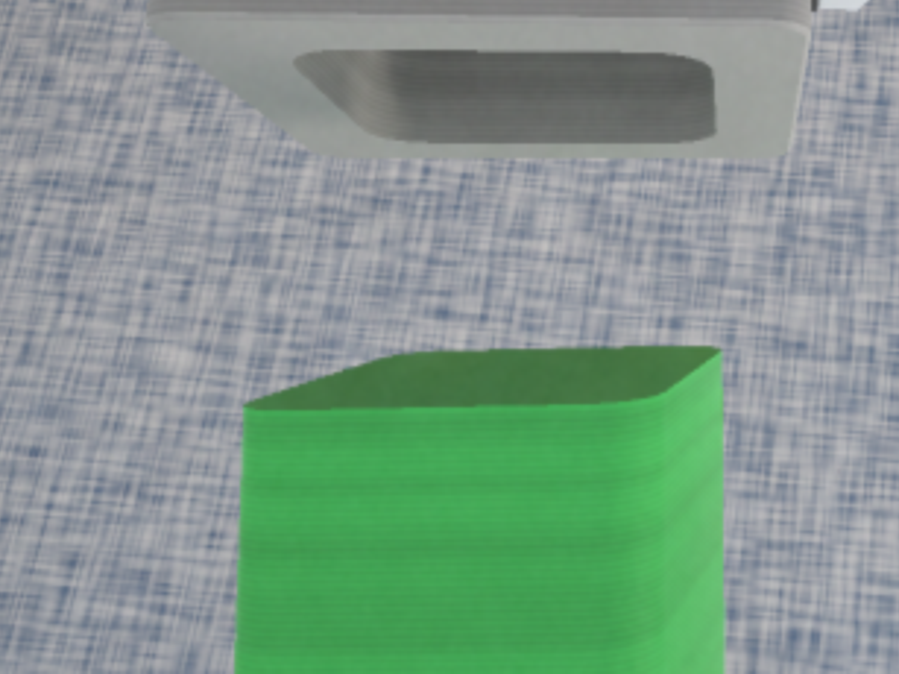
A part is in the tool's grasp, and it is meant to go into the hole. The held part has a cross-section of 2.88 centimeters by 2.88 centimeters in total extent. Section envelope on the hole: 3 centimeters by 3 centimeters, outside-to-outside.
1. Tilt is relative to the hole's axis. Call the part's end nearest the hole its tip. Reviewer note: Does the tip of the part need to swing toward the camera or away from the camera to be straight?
The tip needs to swing 11° away from the camera.
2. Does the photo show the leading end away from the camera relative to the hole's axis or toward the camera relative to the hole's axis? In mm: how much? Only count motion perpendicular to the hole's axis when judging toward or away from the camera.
0.0 mm
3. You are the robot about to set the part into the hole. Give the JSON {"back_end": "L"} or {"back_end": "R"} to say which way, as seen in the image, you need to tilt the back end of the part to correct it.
{"back_end": "L"}
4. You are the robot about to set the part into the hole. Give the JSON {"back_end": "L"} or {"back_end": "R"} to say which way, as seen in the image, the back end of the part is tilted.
{"back_end": "R"}
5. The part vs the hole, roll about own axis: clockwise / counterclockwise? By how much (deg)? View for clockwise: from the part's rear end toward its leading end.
counterclockwise, 10°
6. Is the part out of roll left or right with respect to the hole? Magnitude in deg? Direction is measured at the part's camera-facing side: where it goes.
left, 10°
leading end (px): (507, 373)
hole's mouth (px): (527, 102)
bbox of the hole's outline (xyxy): [274, 48, 717, 143]
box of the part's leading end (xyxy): [217, 344, 731, 411]
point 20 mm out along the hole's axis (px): (509, 359)
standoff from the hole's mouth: 21.0 mm
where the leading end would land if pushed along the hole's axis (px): (526, 102)
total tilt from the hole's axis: 12°
